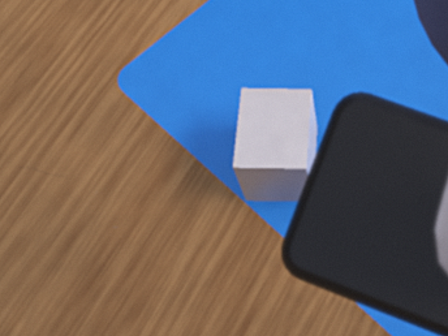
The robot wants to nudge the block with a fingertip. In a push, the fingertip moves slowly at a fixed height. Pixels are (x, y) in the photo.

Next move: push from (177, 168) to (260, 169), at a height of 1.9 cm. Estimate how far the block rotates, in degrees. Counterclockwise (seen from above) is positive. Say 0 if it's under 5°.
32
